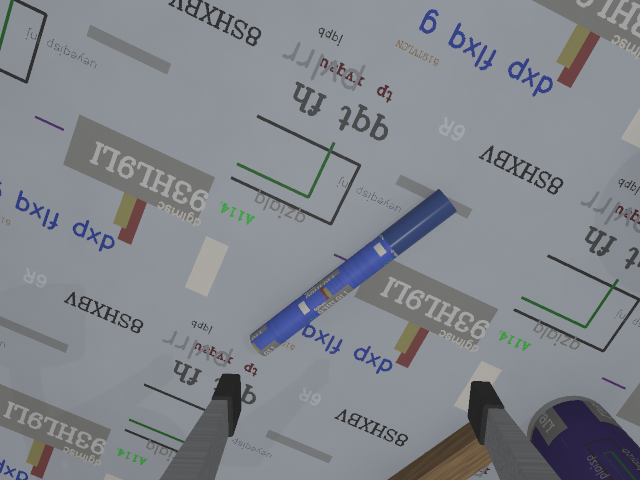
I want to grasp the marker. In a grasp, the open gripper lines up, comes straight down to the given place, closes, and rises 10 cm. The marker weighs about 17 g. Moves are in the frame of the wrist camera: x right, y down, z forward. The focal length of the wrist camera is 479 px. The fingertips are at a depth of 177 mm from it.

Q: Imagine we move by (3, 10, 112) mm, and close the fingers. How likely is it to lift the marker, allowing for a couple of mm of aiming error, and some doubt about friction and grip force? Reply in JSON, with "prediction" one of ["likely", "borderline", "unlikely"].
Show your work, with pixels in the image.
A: Open fingertips: (276, 350) and (415, 354)
Their height above the table: 9 mm
Way in: a finger hits the marker at (265, 346).
Answer: {"prediction": "unlikely"}
